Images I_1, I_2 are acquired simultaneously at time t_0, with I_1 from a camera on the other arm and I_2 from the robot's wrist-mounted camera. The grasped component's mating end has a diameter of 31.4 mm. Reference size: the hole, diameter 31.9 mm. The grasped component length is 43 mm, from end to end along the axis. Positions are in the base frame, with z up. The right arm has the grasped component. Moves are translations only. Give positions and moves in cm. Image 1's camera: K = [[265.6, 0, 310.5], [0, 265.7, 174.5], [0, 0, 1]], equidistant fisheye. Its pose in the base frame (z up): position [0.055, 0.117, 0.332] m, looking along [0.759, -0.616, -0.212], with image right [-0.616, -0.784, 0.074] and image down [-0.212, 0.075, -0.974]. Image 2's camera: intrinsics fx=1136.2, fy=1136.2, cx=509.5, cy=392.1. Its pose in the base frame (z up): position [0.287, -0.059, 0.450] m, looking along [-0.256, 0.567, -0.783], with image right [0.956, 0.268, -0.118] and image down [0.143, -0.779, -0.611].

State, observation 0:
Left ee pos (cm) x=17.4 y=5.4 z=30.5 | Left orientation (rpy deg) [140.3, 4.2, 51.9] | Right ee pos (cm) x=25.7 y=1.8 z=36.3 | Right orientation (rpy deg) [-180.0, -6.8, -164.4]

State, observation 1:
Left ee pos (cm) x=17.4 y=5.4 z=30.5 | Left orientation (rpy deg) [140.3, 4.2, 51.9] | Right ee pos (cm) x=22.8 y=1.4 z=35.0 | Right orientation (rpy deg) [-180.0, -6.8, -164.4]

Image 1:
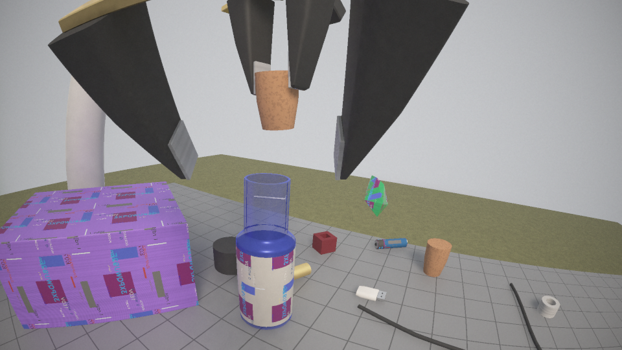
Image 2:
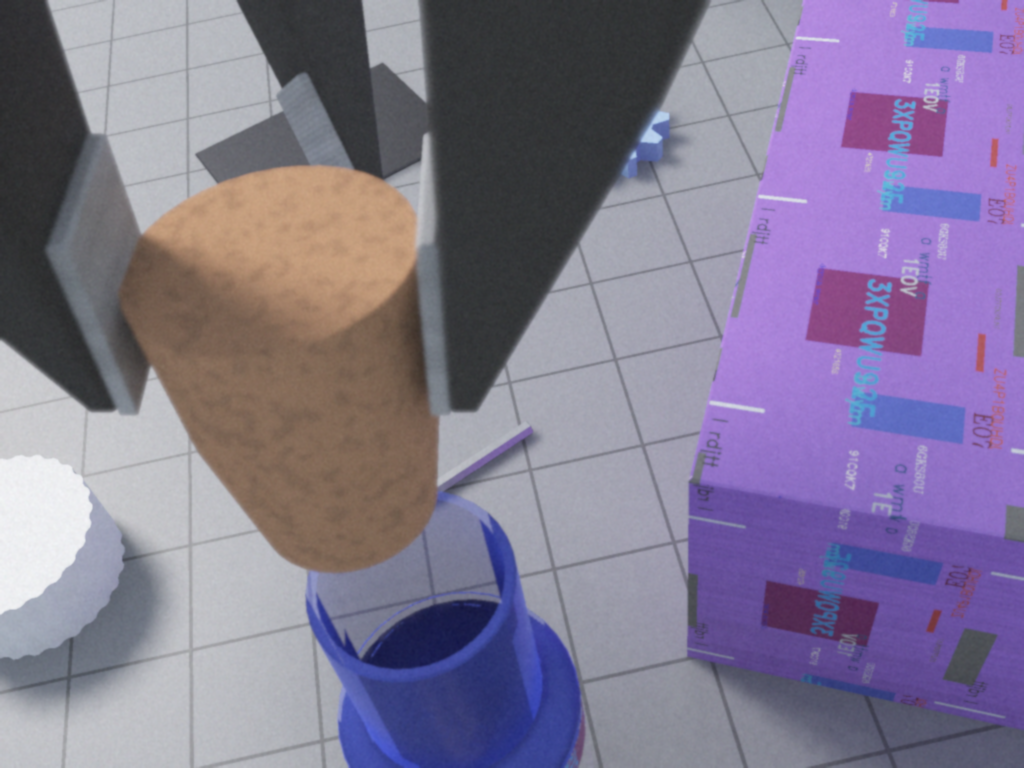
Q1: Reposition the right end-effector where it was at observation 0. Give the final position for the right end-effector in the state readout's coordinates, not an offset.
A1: x=25.7 y=1.8 z=36.3

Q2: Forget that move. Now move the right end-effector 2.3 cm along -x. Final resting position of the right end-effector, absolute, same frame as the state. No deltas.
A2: x=20.5 y=1.4 z=35.0
